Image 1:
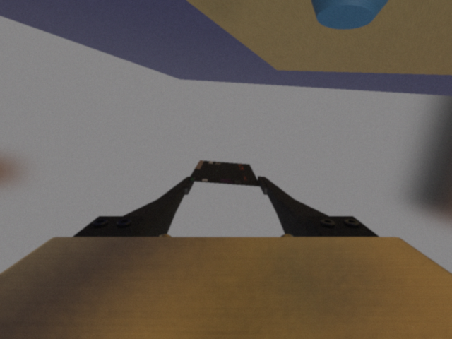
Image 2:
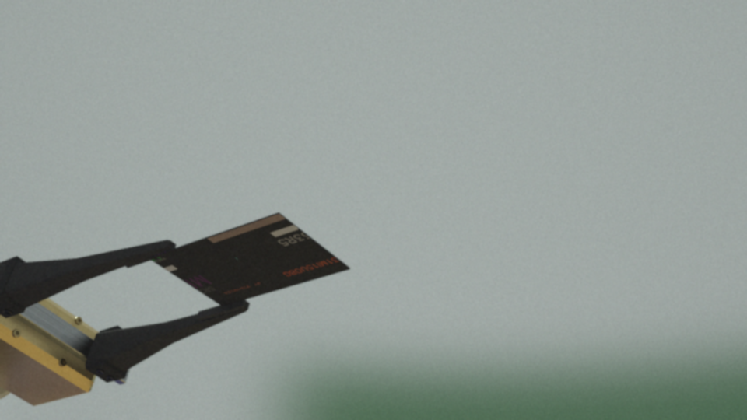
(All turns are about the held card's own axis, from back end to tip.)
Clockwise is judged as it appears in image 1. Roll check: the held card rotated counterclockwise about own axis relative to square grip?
No
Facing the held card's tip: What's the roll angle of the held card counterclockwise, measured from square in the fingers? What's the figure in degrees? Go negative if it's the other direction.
5
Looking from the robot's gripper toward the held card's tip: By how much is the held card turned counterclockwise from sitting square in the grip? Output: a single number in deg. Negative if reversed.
-5
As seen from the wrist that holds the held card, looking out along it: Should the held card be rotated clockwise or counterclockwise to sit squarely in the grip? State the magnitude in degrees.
5° counterclockwise
